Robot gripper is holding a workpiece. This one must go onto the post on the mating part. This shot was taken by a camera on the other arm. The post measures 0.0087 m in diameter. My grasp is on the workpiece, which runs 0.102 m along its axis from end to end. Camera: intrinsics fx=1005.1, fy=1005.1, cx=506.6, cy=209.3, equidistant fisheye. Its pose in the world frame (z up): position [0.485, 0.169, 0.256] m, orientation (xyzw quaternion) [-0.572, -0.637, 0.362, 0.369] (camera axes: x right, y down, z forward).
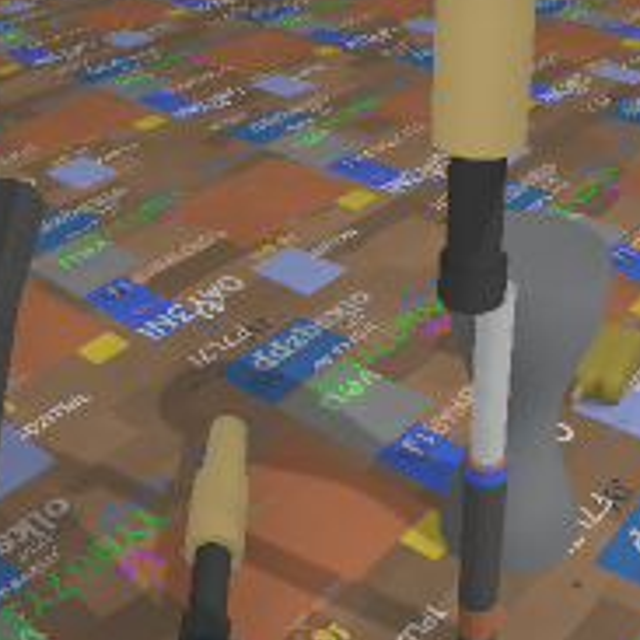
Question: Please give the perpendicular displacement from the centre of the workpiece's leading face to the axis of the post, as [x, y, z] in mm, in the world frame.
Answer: [-5.0, 5.2, 0.0]

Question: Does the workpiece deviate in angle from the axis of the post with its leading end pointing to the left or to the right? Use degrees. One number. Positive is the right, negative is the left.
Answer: 0

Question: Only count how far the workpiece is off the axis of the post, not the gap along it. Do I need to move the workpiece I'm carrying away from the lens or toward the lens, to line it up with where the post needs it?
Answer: I need to move it away from the lens.

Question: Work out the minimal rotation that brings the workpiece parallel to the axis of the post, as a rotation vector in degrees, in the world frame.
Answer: [0, 0, 0]

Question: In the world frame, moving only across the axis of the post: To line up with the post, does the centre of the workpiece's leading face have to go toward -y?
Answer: no

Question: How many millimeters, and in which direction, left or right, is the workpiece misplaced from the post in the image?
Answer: 5.5 mm, left

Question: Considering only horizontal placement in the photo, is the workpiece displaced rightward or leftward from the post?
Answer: It's displaced leftward.

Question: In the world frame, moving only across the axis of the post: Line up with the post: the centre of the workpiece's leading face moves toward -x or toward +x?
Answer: -x

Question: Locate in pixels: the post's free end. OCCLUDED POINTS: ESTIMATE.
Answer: (496, 287)

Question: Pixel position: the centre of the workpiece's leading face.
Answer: (471, 296)

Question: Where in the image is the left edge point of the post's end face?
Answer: (477, 286)

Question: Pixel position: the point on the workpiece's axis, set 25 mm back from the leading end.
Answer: (476, 197)

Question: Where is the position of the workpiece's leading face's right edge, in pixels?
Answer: (505, 298)

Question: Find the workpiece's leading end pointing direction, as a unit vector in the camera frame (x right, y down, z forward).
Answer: [-0.06, 0.88, 0.47]

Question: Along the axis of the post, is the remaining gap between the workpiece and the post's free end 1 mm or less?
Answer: yes

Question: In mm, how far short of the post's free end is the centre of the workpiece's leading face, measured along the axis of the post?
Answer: 0.2 mm

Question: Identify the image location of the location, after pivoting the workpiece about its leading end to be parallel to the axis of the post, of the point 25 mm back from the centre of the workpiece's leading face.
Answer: (476, 197)

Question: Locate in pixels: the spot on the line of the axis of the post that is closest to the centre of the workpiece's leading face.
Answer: (496, 286)

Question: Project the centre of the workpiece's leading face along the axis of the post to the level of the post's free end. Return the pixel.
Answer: (471, 296)

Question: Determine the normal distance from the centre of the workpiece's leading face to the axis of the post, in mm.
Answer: 7.2 mm
